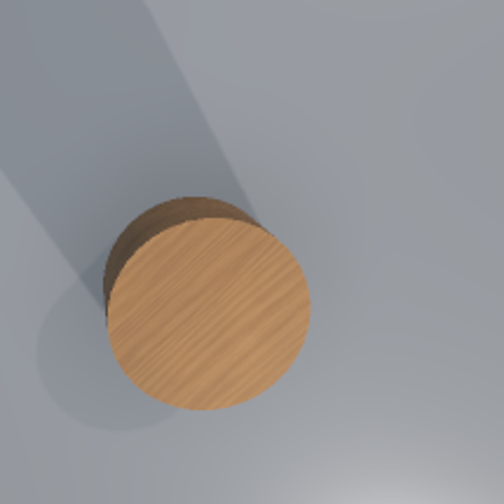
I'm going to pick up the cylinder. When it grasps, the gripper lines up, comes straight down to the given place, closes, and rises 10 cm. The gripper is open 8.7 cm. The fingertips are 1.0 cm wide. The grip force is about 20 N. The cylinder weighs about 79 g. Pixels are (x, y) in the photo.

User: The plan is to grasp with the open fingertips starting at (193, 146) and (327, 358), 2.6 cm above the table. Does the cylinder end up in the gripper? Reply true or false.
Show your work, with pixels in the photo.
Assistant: Way in: clear.
The fingers overlap it by 1.5 cm from their tips.
They meet a corner or a slope.
That's too steep for friction to hold.
Answer: false
